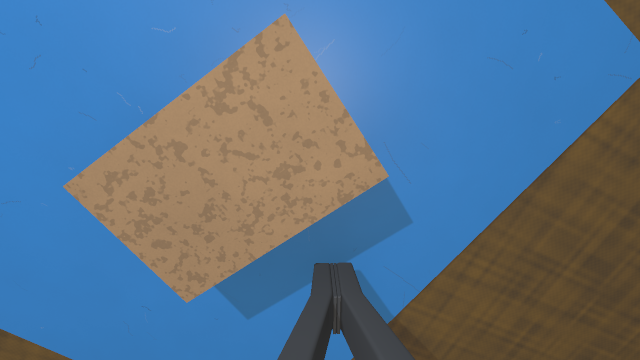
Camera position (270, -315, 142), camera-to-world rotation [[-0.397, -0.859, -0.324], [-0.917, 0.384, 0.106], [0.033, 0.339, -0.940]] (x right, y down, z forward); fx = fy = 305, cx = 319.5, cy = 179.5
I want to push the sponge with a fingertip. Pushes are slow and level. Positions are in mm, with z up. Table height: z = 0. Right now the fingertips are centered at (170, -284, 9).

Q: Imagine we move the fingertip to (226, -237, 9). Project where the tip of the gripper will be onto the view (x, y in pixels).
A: (199, 226)

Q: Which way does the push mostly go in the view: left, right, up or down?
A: left

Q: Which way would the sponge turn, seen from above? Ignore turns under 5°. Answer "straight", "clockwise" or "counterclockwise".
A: clockwise

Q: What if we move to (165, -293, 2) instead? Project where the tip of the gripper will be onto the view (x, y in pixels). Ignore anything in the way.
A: (351, 272)

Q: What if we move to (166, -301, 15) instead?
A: (367, 281)
